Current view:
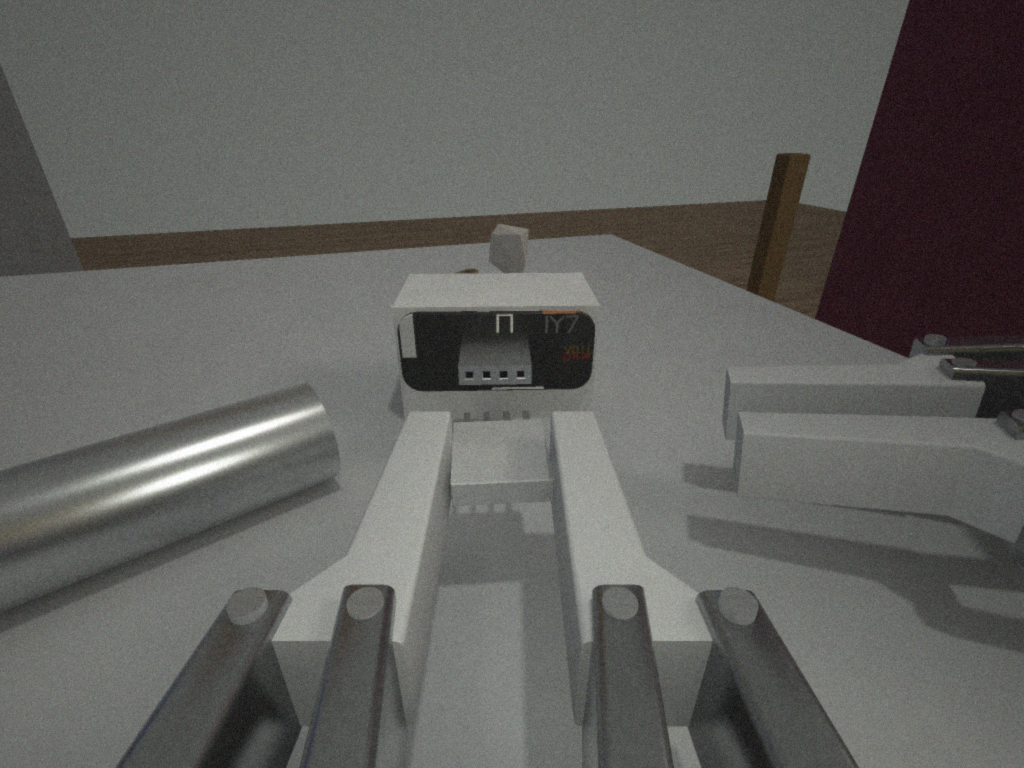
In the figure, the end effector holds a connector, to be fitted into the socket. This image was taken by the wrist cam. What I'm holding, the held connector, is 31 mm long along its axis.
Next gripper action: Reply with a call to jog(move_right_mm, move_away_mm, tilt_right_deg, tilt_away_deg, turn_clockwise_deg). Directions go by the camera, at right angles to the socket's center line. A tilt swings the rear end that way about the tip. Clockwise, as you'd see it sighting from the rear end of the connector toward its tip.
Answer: jog(-0.3, -1.2, -2, 0, 0)

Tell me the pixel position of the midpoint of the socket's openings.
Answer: (495, 375)

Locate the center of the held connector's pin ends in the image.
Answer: (496, 413)

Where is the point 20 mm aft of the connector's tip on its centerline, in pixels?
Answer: (500, 460)

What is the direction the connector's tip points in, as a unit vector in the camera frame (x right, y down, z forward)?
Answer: [-0.07, -0.47, 0.88]

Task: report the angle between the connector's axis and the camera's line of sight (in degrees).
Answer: 32

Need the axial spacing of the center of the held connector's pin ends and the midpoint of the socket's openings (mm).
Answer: 20

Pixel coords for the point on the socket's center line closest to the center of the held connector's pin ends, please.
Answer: (495, 410)

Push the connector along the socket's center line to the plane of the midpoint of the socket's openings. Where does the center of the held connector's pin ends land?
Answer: (496, 378)
